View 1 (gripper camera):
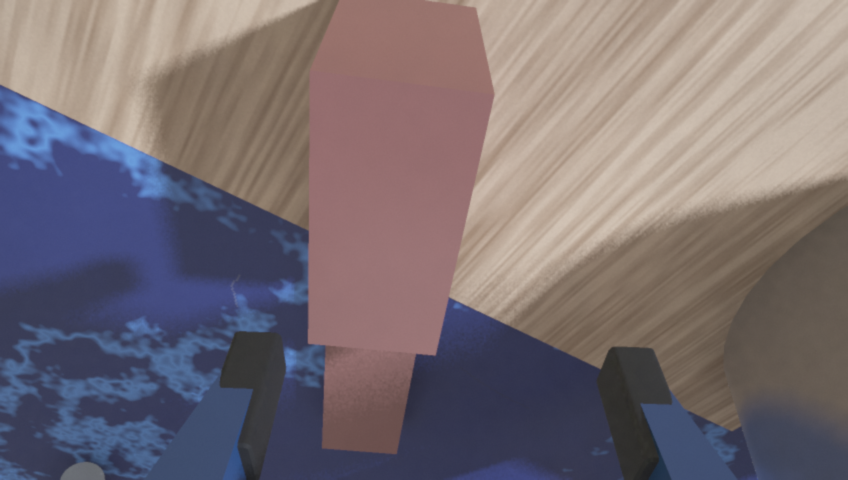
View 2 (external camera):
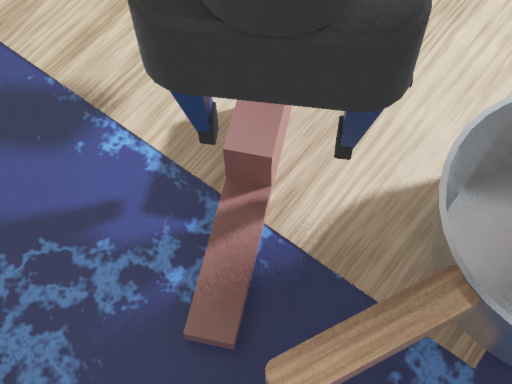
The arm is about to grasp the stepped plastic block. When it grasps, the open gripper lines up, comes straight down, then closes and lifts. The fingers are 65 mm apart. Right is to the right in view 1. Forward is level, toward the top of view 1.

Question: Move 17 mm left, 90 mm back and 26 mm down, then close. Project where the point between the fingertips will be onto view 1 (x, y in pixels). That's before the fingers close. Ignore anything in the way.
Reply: (386, 467)

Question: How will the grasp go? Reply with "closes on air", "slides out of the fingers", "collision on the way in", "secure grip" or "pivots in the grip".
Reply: closes on air
